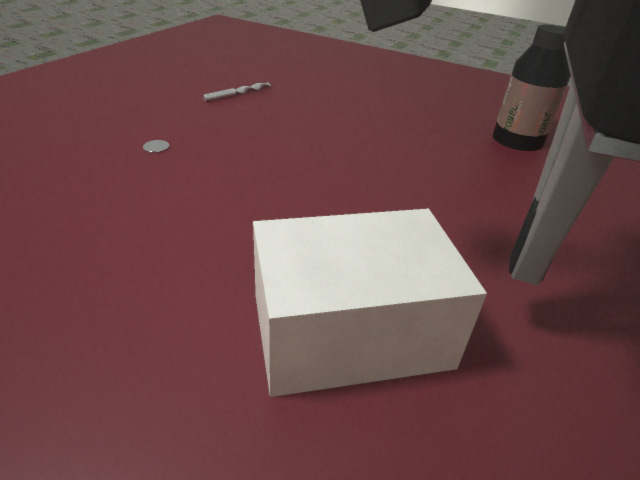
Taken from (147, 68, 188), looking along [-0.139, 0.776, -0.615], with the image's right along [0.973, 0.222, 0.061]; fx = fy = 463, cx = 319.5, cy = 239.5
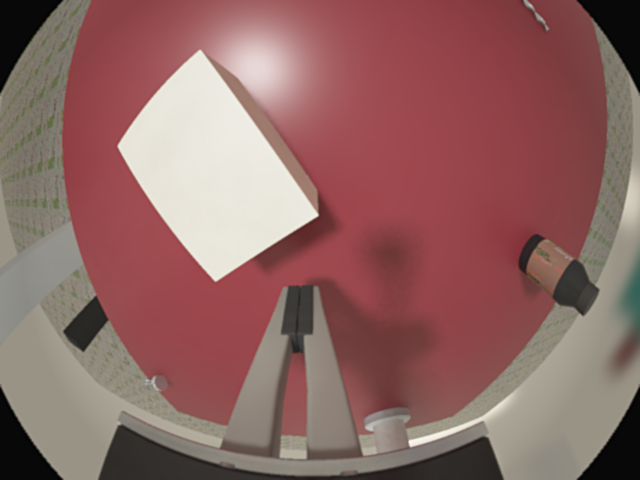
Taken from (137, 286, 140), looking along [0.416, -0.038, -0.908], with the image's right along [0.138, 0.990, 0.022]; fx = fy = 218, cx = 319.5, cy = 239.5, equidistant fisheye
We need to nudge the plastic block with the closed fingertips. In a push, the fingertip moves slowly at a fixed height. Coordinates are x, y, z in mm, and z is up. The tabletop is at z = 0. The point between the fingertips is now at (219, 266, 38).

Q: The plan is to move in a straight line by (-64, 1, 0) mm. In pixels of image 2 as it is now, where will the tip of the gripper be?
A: (280, 188)

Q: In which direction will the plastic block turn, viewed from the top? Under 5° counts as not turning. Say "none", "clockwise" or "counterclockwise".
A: counterclockwise

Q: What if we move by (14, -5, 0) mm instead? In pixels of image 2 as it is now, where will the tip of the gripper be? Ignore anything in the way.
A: (298, 312)

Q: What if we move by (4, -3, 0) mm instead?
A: (297, 301)

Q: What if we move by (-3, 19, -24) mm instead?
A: (329, 266)

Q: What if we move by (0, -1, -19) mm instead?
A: (301, 277)

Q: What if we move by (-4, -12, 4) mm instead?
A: (279, 296)

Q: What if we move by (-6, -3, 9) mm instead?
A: (293, 297)

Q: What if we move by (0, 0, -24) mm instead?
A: (303, 273)
